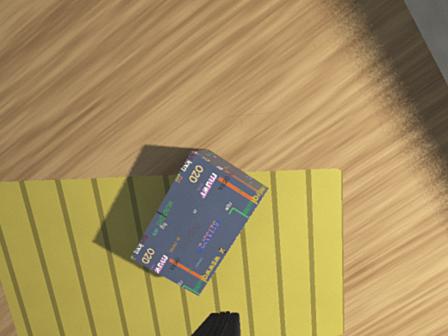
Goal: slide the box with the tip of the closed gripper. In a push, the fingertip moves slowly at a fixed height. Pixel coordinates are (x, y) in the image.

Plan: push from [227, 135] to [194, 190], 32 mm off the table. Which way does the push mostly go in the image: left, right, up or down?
down

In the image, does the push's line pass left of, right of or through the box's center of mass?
Left of it

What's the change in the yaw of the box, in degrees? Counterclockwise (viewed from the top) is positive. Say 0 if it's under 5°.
15
